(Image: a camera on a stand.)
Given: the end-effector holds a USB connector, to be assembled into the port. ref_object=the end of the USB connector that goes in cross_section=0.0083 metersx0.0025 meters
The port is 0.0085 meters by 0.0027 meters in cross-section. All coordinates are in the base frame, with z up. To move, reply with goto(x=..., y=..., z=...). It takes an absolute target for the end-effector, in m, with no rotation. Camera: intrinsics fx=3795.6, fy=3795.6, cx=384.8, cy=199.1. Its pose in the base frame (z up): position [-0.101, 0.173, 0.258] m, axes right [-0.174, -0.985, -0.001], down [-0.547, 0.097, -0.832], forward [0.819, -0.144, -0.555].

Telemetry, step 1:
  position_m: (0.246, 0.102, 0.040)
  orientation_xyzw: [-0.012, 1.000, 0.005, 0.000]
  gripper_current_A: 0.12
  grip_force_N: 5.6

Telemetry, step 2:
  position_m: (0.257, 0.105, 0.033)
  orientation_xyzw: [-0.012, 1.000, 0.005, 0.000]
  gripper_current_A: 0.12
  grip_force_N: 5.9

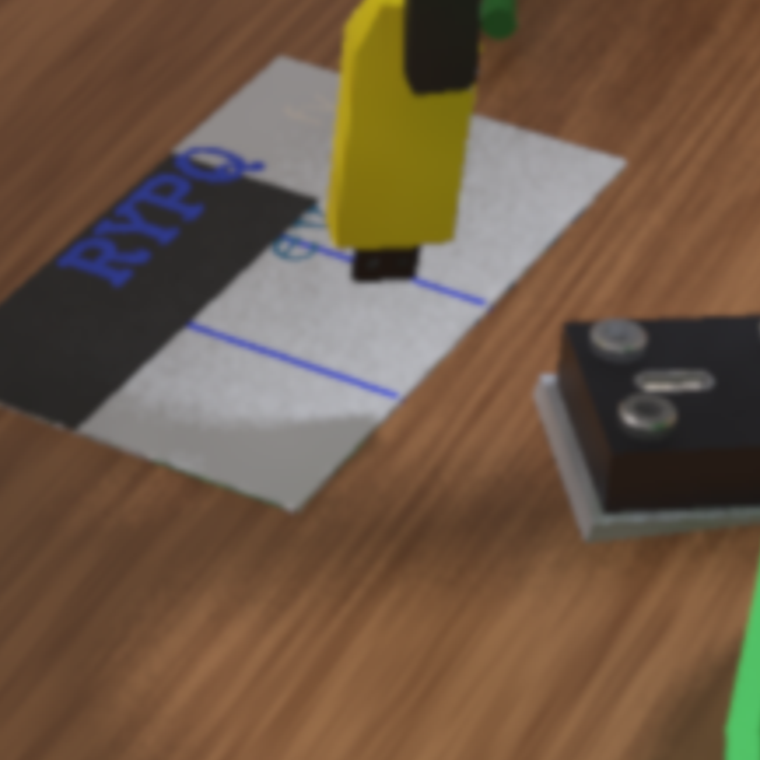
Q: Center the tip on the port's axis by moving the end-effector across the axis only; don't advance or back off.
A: goto(x=0.245, y=0.072, z=0.030)
